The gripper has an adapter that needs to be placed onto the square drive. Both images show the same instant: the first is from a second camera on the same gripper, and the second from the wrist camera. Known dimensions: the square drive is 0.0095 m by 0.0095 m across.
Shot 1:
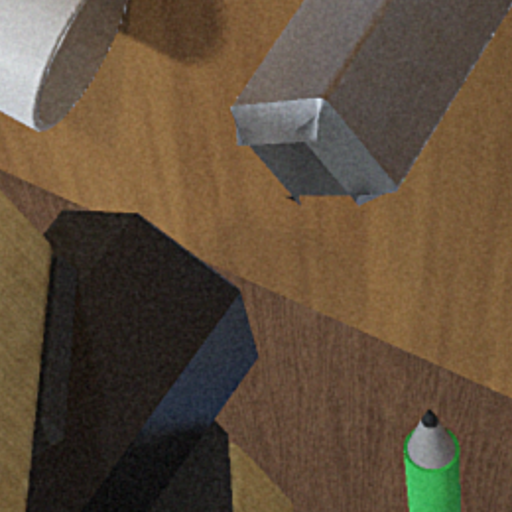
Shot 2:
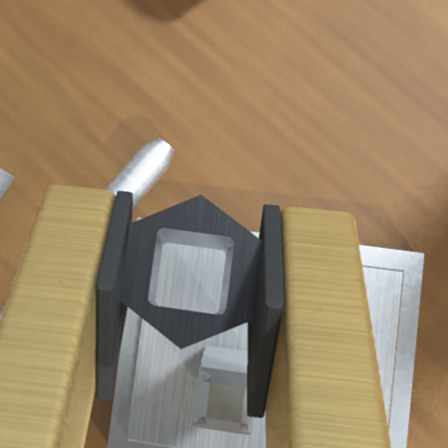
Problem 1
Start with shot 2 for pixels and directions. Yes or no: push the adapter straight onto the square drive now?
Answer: No. Swing the adapter's rear end 2.3 degrees to the left, pivoting on its leading end. Move the adapter 5.1 mm to the right and 19.4 mm toward the bottom of the picture. Then push it straight on.
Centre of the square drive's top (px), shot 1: (298, 170)
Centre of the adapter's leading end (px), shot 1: (161, 279)
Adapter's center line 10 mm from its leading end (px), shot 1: (91, 374)
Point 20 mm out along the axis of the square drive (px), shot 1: (149, 399)
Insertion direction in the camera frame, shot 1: [0.56, -0.77, 0.30]
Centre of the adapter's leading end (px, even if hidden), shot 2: (190, 278)
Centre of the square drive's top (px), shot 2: (225, 402)
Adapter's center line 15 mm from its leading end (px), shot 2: (190, 274)
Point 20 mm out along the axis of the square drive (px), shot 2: (226, 423)
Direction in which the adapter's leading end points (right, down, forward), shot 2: [0.08, 0.16, 0.98]
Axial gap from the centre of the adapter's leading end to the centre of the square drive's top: 4.4 mm
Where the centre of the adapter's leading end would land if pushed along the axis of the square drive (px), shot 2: (191, 278)
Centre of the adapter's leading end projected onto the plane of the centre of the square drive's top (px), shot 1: (189, 238)
